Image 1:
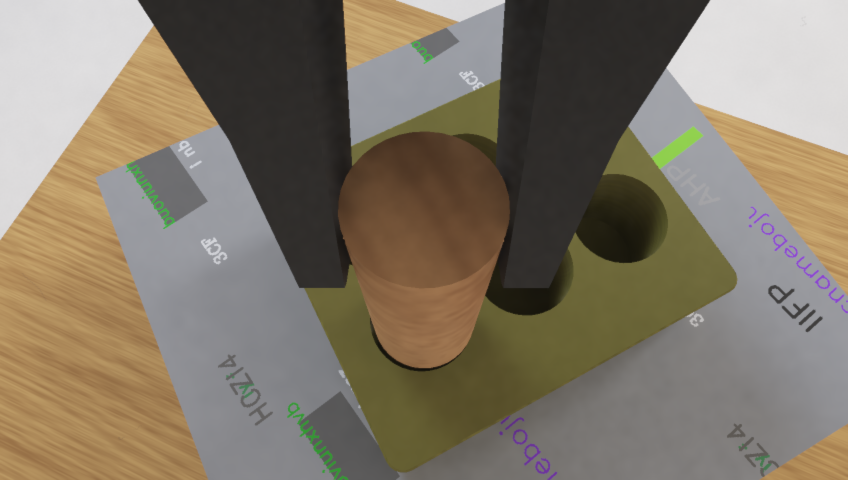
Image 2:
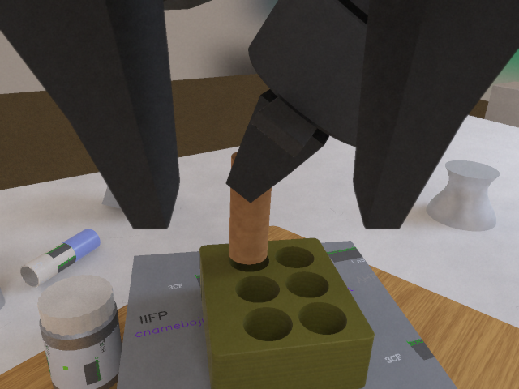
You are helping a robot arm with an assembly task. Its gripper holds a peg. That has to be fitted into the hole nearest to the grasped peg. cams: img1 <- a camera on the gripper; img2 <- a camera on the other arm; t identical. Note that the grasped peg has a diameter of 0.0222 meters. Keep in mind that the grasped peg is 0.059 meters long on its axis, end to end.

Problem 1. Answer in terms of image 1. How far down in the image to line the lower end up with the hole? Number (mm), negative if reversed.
-0.7
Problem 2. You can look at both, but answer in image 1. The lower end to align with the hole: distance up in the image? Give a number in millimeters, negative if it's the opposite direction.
0.7
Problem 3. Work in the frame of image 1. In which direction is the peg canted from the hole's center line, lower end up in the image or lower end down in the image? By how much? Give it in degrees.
Down, 1°
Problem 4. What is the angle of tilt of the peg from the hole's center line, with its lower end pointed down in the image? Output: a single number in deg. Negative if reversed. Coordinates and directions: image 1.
1
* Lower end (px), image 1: x=424, y=317
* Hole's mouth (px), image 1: x=421, y=319
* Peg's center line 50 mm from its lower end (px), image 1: x=424, y=232
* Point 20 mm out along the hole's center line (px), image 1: x=421, y=296
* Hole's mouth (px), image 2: x=249, y=260
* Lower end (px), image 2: x=247, y=253
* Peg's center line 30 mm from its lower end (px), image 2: x=250, y=207
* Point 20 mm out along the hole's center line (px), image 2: x=250, y=230
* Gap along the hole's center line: 4.7 mm
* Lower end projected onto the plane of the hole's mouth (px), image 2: x=247, y=260
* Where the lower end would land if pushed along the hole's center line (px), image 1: x=423, y=322
